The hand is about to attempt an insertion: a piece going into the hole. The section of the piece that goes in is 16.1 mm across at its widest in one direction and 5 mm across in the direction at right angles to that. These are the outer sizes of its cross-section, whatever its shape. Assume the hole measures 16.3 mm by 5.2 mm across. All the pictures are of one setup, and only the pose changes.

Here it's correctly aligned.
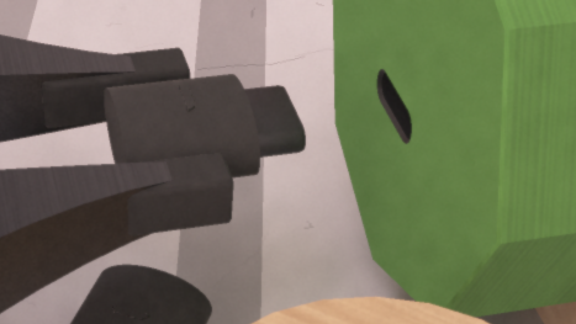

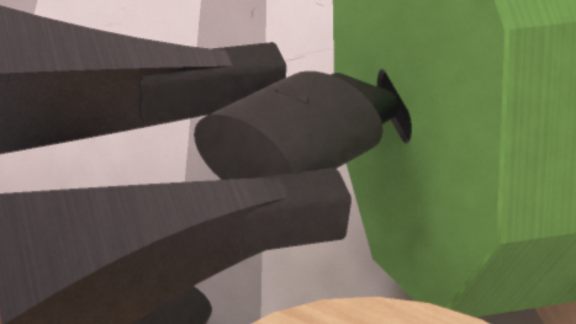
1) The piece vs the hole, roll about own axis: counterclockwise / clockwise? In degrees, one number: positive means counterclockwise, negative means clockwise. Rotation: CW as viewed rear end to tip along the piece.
10
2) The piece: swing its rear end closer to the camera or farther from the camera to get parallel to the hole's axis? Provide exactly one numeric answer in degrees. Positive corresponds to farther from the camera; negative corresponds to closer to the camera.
28
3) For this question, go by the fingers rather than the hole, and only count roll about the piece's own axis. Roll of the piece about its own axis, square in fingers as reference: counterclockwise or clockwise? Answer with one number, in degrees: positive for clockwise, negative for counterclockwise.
-11
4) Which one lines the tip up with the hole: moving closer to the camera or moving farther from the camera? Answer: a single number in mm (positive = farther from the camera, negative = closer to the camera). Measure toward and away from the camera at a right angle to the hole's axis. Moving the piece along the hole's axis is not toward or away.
-3.0

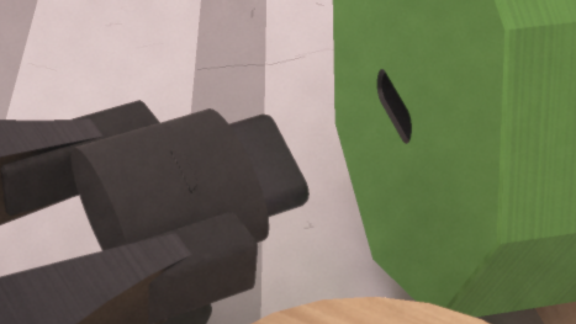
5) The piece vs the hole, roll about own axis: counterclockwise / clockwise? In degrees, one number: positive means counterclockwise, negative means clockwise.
-23
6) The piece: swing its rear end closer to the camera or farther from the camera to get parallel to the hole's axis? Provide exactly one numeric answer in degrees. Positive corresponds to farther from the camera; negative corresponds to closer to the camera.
11
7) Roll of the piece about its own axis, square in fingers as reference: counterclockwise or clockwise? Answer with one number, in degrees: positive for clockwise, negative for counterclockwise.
23
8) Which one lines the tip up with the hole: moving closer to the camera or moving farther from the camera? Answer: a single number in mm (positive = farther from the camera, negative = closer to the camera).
22.5

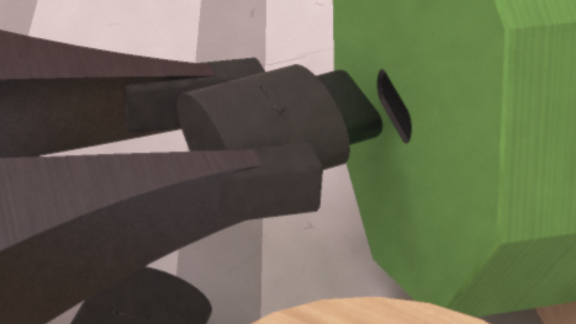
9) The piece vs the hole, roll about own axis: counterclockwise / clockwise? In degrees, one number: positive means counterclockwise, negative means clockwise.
-8
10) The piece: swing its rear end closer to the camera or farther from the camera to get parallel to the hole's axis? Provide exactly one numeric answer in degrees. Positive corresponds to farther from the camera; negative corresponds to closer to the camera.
11
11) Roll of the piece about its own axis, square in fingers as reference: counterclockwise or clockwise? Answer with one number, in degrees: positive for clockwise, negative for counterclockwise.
16
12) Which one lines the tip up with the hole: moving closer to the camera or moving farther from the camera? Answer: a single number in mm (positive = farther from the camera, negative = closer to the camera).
-5.8

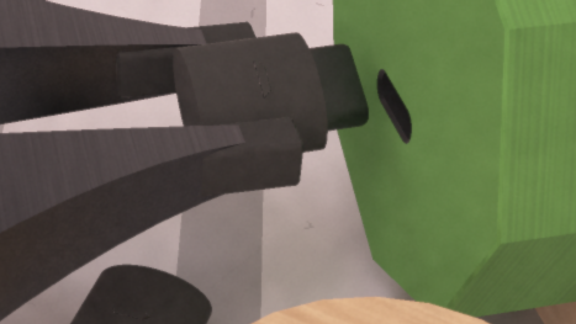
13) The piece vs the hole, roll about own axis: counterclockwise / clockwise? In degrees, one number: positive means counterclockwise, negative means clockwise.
-25
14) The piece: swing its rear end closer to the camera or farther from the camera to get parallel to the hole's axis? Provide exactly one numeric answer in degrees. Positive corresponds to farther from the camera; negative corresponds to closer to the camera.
2
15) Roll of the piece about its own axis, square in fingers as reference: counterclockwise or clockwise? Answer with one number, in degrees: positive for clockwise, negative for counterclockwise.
25
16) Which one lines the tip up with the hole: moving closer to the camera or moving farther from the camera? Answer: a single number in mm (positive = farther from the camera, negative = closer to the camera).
-6.0

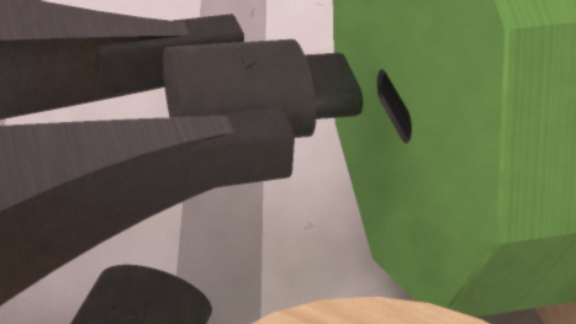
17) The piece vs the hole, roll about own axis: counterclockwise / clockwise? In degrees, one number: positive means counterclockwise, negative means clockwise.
3
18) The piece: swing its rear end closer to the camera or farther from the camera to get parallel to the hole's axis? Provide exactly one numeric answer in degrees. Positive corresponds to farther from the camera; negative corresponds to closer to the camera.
-3
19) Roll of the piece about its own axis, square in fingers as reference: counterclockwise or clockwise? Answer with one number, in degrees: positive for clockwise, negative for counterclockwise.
0
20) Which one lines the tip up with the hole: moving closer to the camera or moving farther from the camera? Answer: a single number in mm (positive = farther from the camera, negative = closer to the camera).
1.9

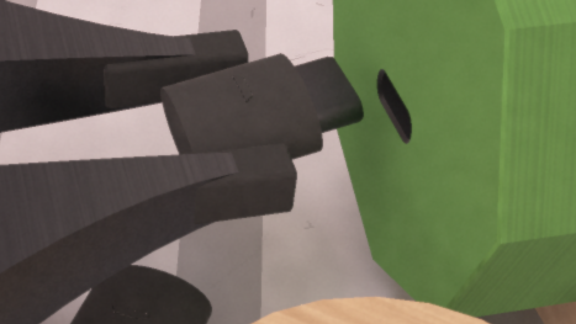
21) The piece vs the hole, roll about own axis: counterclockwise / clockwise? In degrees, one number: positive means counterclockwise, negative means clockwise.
-3
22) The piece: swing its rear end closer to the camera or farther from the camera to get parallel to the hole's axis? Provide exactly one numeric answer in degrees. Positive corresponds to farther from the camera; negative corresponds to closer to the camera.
-2
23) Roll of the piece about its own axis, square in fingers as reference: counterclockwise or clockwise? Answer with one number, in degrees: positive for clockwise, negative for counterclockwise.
0
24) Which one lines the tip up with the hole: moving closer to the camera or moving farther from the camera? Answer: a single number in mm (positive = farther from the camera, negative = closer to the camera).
-3.0
